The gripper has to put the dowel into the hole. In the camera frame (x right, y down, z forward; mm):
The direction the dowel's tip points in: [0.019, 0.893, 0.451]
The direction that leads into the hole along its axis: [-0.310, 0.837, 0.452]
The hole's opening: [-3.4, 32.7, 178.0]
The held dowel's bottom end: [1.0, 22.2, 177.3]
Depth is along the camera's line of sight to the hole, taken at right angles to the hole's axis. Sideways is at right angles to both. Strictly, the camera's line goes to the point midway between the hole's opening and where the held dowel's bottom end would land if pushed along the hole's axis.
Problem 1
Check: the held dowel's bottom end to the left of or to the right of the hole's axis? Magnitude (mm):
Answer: Right, 0.2 mm
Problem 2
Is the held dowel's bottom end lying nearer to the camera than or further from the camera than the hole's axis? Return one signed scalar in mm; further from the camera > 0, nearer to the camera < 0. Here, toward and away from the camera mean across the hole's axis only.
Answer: 4.5
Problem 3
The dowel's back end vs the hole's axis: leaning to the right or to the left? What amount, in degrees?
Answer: Left, 19.0 degrees
